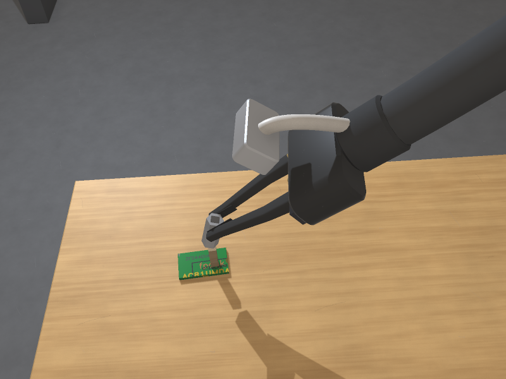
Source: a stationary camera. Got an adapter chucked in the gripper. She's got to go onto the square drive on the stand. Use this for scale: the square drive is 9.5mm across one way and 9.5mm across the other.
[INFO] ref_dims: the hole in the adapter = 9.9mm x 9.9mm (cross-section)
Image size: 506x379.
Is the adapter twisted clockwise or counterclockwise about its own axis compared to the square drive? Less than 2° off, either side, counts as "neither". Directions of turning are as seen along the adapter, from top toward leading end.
Clockwise
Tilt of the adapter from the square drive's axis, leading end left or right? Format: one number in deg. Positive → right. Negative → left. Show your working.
Leading end at [209, 242]
30 mm back along its center line: [213, 226]
If it were straight, that would be at [207, 226]
The difference has a component of 6.4 px right
At about 0.89 px/mm, that's 6.4 / 0.89 = 7.2 mm
Its top leans asin(7.2 / 30) = 14° that way, so its leading end points left
So: -14
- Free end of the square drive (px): [212, 247]
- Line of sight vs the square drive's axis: 35°
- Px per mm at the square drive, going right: 0.8
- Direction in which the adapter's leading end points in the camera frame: [-0.19, 0.67, 0.71]
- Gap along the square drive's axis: 11.0 mm
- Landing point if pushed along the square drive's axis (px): [210, 247]
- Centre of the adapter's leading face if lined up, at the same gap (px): [211, 242]
